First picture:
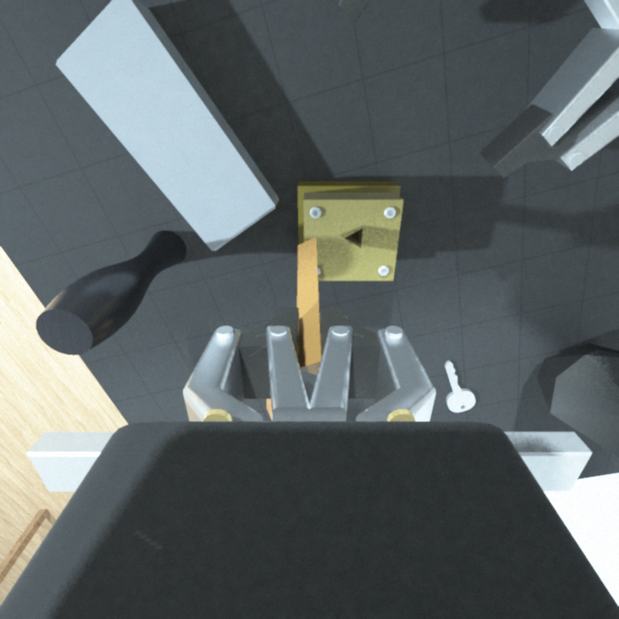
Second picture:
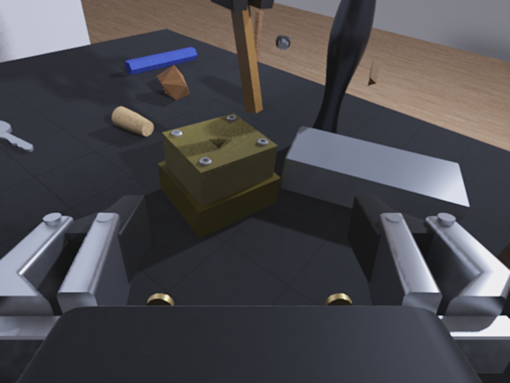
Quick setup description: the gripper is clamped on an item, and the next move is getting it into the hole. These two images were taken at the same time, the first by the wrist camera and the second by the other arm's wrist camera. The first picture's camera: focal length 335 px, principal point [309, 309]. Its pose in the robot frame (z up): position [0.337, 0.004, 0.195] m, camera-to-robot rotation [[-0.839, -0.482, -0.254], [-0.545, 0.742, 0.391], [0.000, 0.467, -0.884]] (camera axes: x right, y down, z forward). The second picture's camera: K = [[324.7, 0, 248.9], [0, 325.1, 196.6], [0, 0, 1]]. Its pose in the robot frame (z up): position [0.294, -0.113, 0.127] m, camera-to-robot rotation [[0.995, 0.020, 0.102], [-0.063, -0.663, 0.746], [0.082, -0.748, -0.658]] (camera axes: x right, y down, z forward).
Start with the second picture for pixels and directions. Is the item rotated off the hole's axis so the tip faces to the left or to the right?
right
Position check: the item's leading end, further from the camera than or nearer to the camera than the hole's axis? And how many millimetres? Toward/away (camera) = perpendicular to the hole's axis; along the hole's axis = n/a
13.0 mm further
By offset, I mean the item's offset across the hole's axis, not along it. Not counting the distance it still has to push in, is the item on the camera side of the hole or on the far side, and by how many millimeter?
On the far side, 13.0 mm.
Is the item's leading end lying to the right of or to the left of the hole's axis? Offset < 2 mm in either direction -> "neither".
right
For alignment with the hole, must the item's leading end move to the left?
yes
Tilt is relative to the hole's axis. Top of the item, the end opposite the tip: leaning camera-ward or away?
Away
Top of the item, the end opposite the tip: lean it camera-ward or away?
Camera-ward
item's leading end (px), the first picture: [309, 245]
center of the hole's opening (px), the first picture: [356, 238]
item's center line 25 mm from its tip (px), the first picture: [310, 284]
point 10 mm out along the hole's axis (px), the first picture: [358, 244]
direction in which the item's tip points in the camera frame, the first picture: [-0.01, -0.75, 0.66]
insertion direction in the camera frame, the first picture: [0.00, -0.47, 0.88]
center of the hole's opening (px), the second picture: [218, 142]
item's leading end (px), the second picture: [254, 111]
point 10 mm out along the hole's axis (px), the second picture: [218, 124]
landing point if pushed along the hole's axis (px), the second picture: [252, 131]
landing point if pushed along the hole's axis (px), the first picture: [309, 238]
